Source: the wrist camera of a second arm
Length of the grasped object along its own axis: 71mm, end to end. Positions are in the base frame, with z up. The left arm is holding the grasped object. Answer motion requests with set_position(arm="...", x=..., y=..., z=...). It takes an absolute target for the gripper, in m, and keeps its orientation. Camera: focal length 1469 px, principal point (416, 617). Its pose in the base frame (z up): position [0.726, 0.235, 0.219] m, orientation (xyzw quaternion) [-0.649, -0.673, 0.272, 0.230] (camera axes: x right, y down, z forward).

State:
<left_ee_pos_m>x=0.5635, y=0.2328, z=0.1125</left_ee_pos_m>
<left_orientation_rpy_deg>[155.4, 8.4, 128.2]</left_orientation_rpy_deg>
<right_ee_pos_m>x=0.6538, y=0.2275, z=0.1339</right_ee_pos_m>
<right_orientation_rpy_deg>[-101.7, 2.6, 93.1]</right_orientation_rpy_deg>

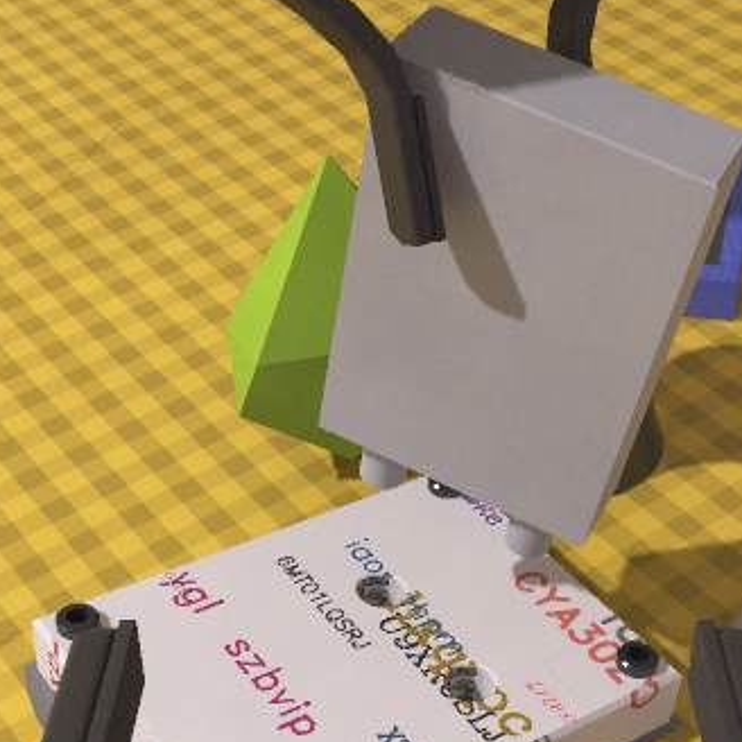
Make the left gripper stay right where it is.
set_position(arm="left", x=0.5635, y=0.2328, z=0.1125)
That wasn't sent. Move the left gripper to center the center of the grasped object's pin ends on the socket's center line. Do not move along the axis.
set_position(arm="left", x=0.5688, y=0.2306, z=0.1133)
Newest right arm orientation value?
[-101.7, 2.6, 93.1]
